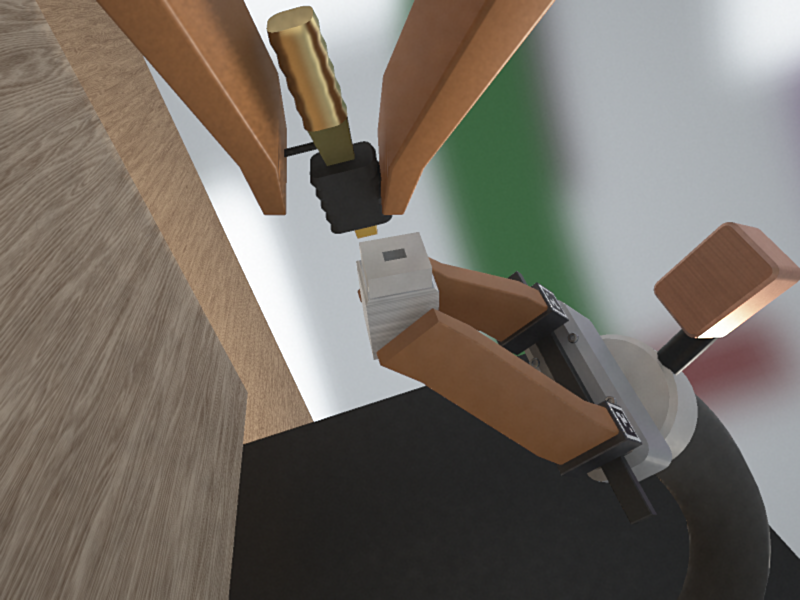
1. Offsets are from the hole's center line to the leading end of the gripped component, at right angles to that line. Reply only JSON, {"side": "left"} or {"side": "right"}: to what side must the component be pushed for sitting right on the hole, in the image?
{"side": "right"}
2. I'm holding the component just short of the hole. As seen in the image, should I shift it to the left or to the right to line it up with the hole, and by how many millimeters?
To the right, 6.5 mm
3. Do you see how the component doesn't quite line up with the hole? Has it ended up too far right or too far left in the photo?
It's ended up too far left.
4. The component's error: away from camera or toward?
Toward the camera.
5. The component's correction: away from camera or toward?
Away from the camera.
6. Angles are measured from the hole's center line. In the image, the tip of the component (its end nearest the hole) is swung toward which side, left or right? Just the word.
right
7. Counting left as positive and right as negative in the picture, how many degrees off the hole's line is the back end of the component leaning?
10°
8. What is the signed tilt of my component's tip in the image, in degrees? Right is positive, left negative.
10°
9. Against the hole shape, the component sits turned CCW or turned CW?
CW
